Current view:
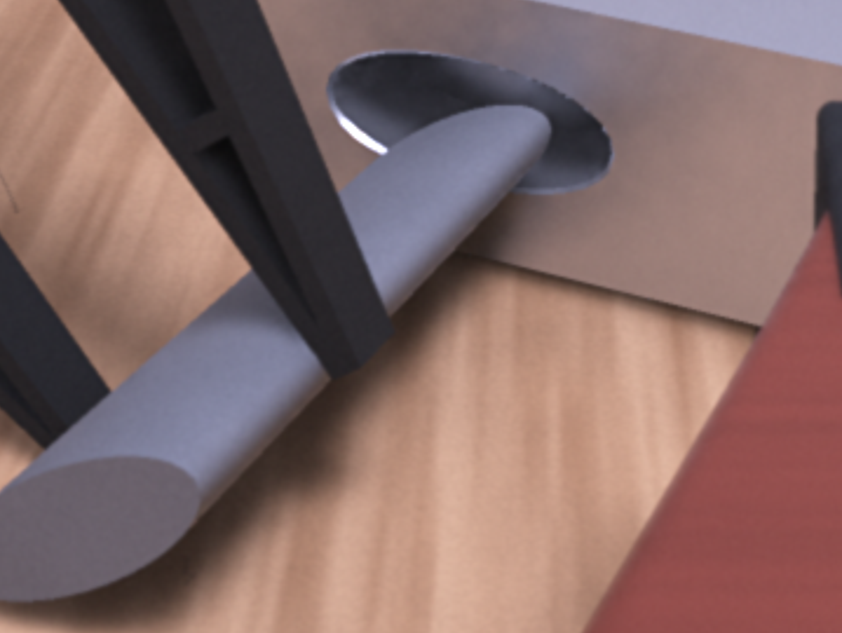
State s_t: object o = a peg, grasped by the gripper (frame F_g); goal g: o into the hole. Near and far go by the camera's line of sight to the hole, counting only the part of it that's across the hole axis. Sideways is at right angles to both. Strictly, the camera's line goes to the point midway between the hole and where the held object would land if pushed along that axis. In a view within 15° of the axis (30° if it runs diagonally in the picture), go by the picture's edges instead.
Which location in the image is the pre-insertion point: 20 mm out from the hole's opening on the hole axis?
(397, 187)
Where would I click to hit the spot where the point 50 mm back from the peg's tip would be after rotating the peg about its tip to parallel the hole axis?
(244, 360)
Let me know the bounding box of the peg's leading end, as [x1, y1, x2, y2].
[348, 105, 550, 229]
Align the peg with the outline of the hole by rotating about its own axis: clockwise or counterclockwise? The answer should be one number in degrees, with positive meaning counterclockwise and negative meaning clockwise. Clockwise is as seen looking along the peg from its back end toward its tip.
-37
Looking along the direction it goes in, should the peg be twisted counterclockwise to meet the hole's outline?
No.
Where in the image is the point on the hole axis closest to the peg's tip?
(460, 129)
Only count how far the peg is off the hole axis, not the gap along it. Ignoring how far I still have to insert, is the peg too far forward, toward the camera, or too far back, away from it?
It's too far back.
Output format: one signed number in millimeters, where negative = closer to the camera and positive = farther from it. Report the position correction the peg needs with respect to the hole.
-6.3
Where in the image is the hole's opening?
(467, 122)
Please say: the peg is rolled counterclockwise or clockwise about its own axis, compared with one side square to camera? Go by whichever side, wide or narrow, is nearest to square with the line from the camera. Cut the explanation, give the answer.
Clockwise
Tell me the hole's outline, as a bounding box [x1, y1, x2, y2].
[332, 54, 607, 190]
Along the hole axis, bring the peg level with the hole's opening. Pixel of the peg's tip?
(453, 163)
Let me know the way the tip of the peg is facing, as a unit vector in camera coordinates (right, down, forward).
[0.30, -0.45, 0.84]
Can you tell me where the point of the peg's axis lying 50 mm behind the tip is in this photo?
(246, 361)
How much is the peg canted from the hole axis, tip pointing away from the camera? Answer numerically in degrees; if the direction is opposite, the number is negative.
0
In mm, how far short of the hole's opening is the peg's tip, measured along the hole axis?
2.1 mm
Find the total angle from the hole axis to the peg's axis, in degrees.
0°
